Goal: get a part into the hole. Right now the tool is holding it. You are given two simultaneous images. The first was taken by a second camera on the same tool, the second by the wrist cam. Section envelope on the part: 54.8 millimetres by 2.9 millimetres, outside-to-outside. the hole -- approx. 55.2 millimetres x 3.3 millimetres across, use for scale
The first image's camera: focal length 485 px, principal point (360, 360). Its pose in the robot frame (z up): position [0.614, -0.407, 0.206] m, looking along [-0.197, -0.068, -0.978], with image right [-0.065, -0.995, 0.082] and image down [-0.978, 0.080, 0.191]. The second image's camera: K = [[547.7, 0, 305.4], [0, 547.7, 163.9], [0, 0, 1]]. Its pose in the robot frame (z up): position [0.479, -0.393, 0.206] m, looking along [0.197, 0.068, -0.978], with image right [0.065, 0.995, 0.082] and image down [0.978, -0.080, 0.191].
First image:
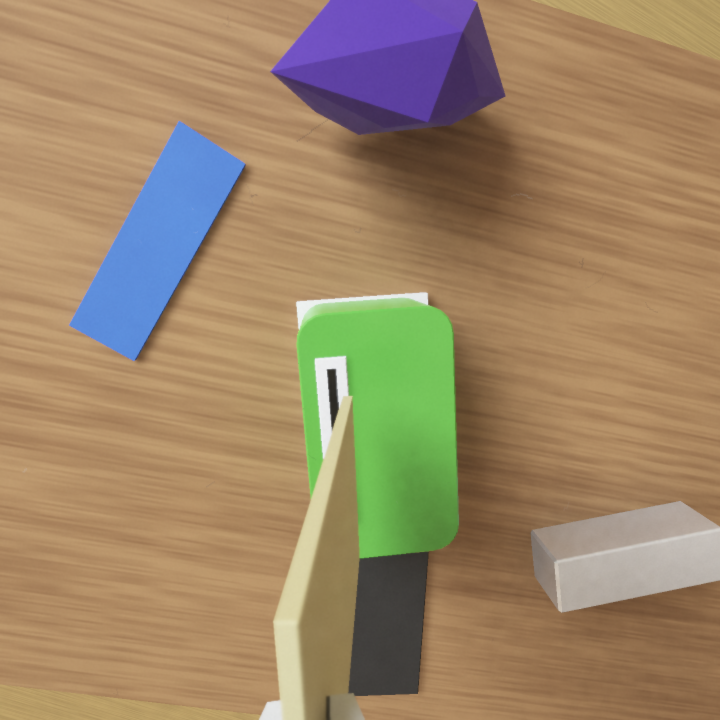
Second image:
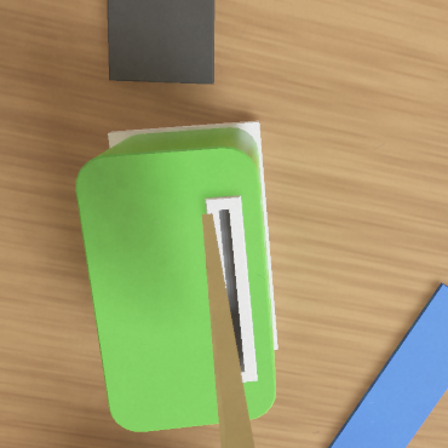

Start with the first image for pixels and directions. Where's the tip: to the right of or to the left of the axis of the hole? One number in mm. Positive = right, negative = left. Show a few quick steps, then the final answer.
Tip at (351, 478), hole at (337, 444)
Gap along the axis ≈ 18.9 mm
Pushed straight in, it lands at (348, 455)
Its miss has a component of 9.4 px right
Scale that way ≈ 2.82 px/mm
Offset = 9.4 / 2.82 = 3.3 mm
=> 3.3

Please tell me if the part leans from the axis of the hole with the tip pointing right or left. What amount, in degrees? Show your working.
Tip at (351, 478)
50 mm back along its center line: (336, 579)
If it were straight, that would be at (366, 577)
The difference has a component of 30.1 px left
At about 4.6 px/mm, that's 30.1 / 4.6 = 6.5 mm
Its tail end leans asin(6.5 / 50) = 7° that way, so its tip points right
=> 7° right

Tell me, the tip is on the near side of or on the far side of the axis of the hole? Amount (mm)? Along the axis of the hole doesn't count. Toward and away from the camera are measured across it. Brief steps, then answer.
The first image: tip at (351, 478), hole at (337, 444)
The second image: tip at (214, 307), hole at (232, 293)
Let g be the gap along the axis, d the offset away from the first image's camera, and s the offset to the right in the first image
s ≈ 3.3 mm
In the first image it looks 11.2 mm out along the axis: 0.36 g + 0.93 d - 0.02 s = 11.2
In the second image it looks 4.3 mm out along the axis: 0.41 g - 0.88 d + 0.22 s = 4.3
Solving: g = 19.0 mm, d = 4.8 mm
=> 4.8 mm to the far side

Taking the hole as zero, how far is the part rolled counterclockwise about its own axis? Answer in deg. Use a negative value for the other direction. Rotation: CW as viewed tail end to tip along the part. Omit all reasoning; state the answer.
-1
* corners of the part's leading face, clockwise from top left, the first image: (343, 395), (352, 395), (359, 556), (350, 556)
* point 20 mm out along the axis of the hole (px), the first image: (339, 467)
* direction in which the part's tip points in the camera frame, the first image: [0.05, -0.20, 0.98]
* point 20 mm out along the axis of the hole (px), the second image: (228, 323)
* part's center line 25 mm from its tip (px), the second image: (220, 353)
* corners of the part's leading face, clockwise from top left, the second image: (201, 214), (212, 213), (226, 395), (216, 396)
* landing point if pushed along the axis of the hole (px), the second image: (219, 280)

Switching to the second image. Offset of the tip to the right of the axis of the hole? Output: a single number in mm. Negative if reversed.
-4.5

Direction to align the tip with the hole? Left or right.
right
